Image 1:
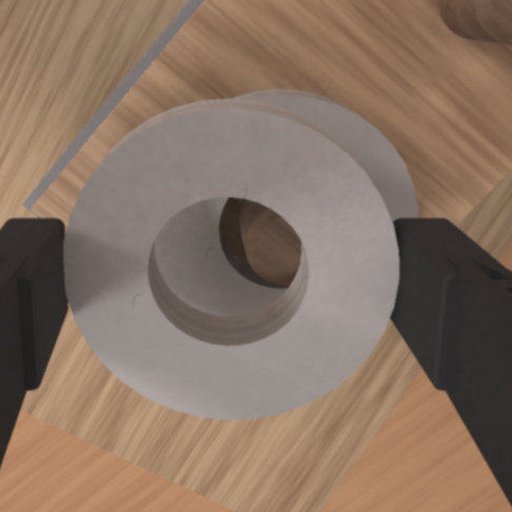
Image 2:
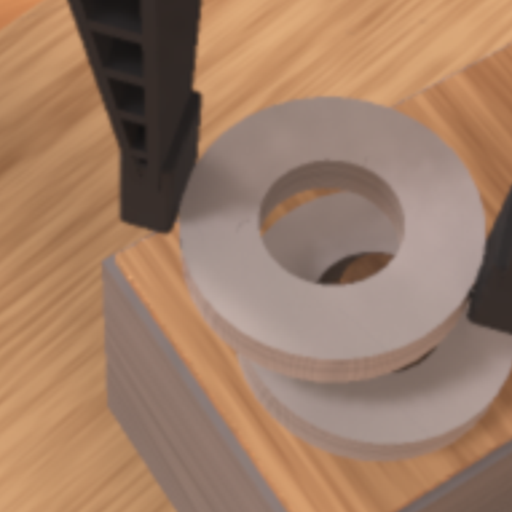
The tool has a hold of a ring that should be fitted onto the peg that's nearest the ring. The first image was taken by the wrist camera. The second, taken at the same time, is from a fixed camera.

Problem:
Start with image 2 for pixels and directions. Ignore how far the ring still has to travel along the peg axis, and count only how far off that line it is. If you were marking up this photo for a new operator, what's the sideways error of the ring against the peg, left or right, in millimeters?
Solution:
Left, 13.0 mm
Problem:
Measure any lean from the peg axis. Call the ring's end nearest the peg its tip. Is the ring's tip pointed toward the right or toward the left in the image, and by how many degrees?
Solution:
Toward the right, 4°
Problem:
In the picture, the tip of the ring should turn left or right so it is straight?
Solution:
left
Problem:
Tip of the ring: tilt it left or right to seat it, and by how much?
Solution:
Left by 4°
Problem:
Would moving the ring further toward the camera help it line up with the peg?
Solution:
Yes
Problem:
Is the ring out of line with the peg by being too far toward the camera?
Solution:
No
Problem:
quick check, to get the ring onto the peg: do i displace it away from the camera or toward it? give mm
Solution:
toward the camera, 1.9 mm
